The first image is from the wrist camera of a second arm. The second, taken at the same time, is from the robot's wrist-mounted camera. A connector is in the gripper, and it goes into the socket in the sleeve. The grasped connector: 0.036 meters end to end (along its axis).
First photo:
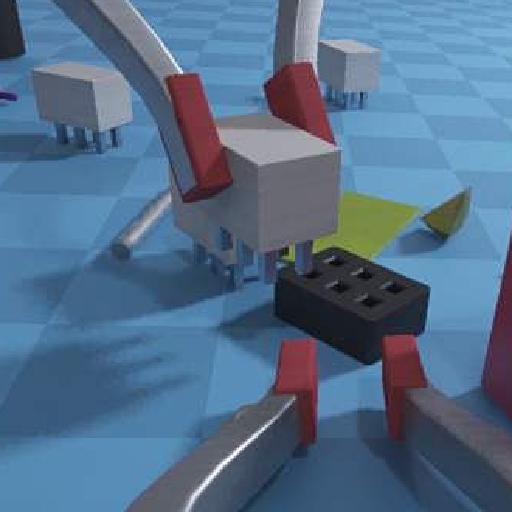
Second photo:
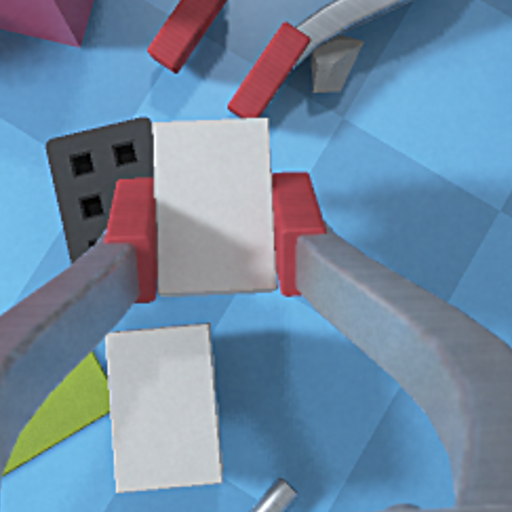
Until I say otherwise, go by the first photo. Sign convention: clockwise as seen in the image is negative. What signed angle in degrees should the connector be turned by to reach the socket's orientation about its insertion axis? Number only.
11.3

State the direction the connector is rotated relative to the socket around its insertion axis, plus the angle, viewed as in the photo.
clockwise, 11.3°

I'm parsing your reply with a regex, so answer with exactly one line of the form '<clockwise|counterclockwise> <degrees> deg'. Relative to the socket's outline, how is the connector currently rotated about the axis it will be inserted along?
clockwise 11.3 deg

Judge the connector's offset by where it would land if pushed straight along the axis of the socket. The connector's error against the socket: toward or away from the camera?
Toward

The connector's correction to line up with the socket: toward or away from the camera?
Away

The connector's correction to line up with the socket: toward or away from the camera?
Away

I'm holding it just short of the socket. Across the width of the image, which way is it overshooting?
To the left.

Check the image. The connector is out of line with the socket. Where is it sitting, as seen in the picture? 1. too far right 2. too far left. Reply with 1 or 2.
2

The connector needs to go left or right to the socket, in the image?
Right
